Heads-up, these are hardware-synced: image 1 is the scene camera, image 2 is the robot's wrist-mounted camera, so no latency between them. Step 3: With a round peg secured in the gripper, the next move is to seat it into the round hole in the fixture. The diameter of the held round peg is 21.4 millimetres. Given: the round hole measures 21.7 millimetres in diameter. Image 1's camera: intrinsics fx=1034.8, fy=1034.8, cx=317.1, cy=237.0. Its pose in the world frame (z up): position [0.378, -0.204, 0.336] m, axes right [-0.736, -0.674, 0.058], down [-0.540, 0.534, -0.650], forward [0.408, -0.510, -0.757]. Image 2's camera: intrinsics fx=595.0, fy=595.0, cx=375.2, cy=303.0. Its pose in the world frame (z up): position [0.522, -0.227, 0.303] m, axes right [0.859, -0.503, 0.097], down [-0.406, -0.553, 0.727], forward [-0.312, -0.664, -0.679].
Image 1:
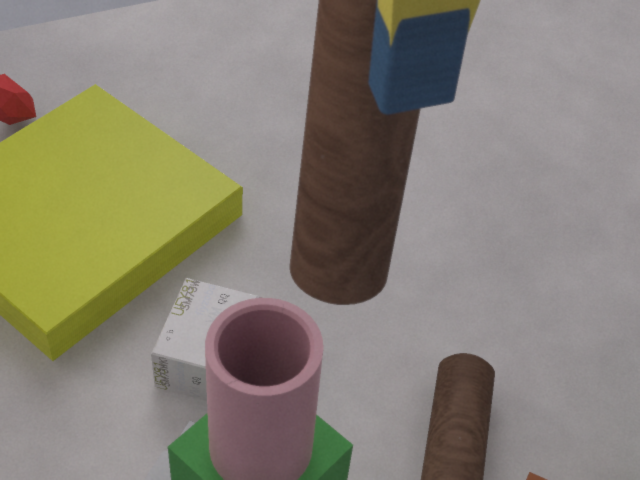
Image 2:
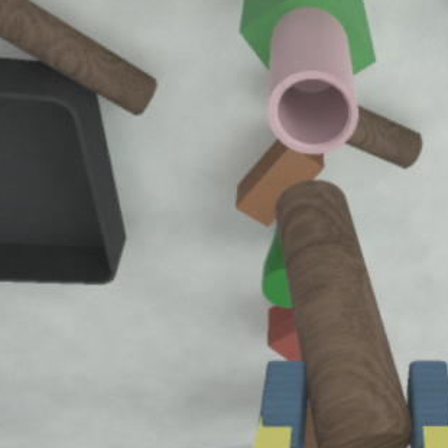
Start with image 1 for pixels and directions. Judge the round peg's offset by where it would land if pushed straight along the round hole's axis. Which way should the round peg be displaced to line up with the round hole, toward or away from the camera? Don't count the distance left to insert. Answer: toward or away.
toward

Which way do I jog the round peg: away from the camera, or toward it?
toward

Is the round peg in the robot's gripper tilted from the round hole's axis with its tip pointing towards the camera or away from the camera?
towards

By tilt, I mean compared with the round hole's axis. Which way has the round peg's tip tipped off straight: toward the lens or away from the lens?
Toward the lens, by 9°.

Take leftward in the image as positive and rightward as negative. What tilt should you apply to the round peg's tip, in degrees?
-2°

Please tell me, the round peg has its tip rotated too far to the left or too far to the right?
Too far to the left.

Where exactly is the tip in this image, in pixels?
(337, 276)

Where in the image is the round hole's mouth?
(264, 344)

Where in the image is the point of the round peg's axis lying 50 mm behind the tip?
(367, 81)

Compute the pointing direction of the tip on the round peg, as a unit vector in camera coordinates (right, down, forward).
[-0.10, 0.75, 0.65]

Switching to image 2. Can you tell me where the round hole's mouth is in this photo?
(313, 114)

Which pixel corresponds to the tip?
(310, 203)

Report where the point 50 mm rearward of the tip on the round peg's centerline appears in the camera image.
(342, 339)

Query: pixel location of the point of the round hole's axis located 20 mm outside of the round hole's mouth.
(315, 151)

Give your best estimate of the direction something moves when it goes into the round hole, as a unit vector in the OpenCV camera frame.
[-0.10, -0.73, 0.68]

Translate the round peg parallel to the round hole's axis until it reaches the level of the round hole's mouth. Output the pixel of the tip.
(308, 158)

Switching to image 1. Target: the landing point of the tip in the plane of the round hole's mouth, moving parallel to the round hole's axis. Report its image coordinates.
(330, 340)

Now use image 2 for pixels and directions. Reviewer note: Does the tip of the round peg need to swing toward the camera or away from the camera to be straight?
The tip needs to swing 4° away from the camera.
